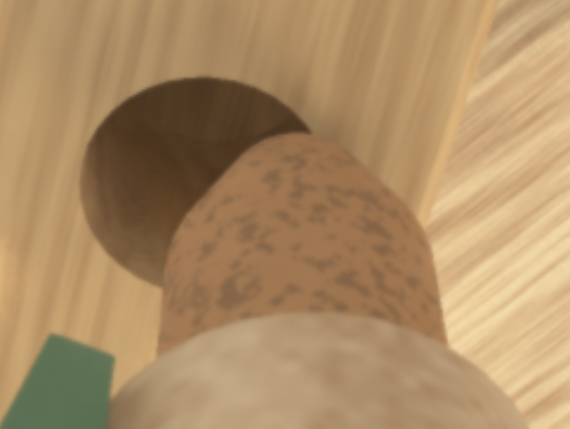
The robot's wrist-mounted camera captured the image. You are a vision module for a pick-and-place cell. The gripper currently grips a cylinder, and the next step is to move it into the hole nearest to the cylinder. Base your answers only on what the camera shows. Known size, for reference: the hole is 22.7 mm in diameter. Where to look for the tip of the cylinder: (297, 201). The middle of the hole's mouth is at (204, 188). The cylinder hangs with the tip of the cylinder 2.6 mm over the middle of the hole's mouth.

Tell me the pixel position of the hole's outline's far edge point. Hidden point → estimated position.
(199, 295)
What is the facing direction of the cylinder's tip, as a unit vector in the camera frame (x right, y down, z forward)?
[-0.02, -0.32, 0.95]
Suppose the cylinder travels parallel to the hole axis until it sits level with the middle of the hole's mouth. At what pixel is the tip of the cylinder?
(297, 186)
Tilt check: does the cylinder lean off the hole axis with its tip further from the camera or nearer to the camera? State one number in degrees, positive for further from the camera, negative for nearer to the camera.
2
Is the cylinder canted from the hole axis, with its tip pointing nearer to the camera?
No
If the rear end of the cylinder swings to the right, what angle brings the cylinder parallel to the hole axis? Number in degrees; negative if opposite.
-1
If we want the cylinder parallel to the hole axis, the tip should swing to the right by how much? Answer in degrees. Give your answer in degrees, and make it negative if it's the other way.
1
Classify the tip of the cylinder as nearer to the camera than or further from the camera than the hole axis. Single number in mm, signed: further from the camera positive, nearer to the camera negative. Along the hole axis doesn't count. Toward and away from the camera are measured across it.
-1
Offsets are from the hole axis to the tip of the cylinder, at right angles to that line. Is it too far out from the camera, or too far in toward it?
Too far in toward the camera, 1 mm.
